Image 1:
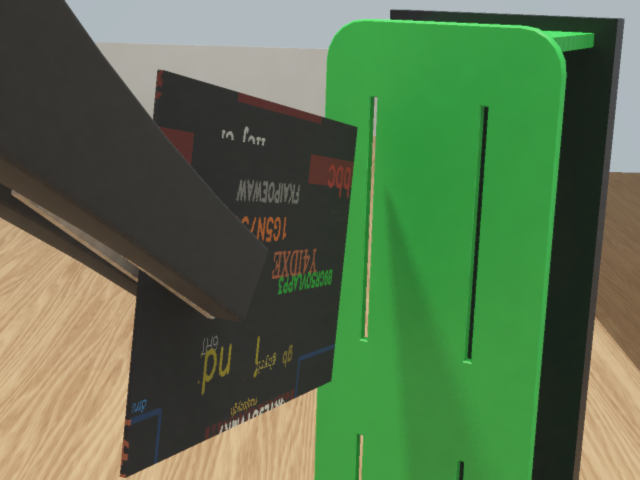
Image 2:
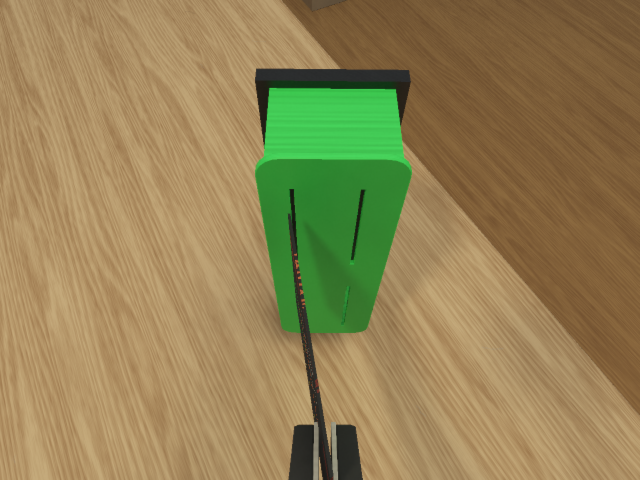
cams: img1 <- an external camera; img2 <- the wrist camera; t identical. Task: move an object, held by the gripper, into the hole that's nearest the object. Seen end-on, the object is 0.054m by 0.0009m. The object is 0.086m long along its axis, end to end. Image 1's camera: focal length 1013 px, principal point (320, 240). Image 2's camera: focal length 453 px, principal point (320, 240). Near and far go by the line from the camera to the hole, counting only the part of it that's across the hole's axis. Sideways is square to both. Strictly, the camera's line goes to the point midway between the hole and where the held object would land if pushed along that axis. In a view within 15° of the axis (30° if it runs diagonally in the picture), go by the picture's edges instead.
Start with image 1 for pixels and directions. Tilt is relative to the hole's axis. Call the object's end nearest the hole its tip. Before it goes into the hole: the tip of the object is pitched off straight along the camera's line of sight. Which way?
Away from the lens
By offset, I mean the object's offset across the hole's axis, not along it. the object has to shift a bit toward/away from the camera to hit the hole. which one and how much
toward, 2.6 mm
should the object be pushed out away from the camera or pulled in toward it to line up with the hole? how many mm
pulled in toward the camera, 2.6 mm
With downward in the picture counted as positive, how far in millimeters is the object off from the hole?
+4.2 mm
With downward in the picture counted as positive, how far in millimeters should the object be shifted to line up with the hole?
-4.2 mm
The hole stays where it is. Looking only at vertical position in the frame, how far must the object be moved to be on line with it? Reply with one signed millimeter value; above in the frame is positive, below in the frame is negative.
+4.2 mm
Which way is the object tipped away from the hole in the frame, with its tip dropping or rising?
dropping
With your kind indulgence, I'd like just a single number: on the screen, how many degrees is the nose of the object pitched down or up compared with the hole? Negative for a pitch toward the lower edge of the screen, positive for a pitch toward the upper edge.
-6°
